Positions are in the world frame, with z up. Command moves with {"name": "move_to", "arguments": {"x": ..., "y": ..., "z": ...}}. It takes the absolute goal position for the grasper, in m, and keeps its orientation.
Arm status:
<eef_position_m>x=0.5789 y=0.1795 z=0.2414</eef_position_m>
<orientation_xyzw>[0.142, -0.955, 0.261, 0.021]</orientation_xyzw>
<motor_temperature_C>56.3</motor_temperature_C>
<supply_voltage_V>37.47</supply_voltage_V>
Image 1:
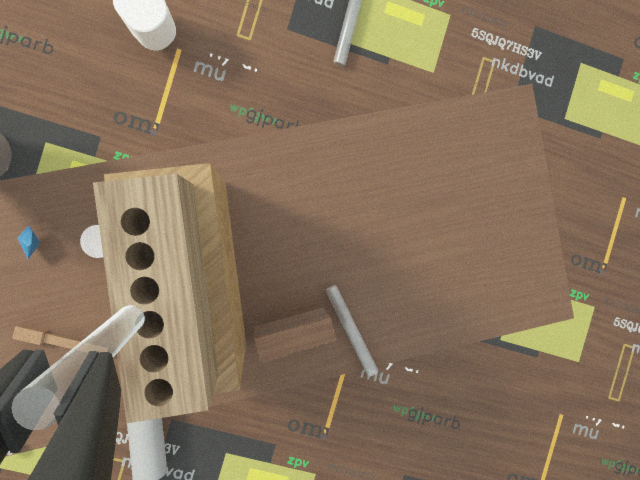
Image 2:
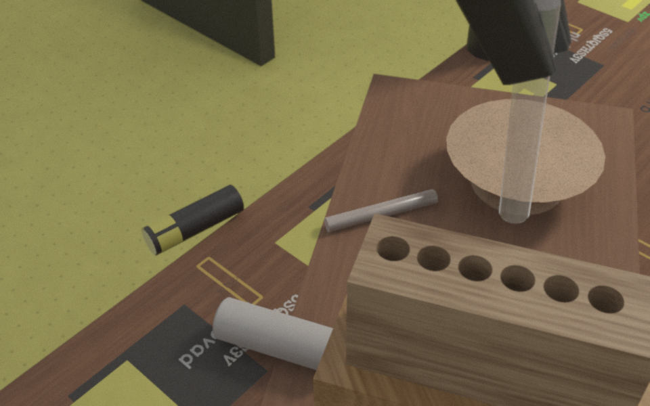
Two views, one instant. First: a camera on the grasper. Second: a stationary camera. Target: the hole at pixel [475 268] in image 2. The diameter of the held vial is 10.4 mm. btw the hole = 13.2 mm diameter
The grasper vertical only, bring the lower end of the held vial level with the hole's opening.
{"name": "move_to", "arguments": {"x": 0.5789, "y": 0.1795, "z": 0.2064}}
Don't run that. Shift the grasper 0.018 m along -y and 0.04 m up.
{"name": "move_to", "arguments": {"x": 0.5789, "y": 0.1615, "z": 0.2814}}
